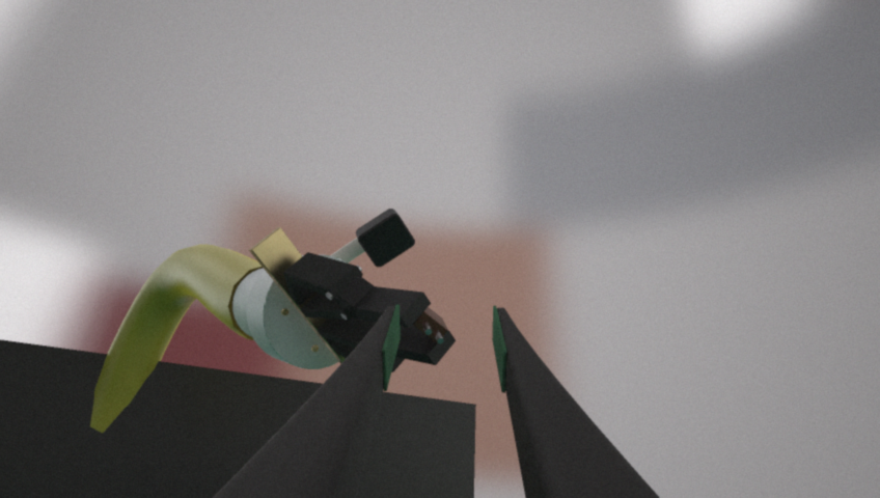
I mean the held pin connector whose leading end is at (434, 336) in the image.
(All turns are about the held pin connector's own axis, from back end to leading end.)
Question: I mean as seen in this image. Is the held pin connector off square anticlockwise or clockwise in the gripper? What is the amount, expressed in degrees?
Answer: 16 degrees anticlockwise
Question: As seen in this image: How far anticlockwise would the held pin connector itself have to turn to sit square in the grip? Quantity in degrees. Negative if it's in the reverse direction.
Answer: -16
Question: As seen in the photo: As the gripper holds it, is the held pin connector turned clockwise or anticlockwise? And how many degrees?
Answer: 16 degrees anticlockwise
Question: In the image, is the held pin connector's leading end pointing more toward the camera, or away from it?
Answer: toward
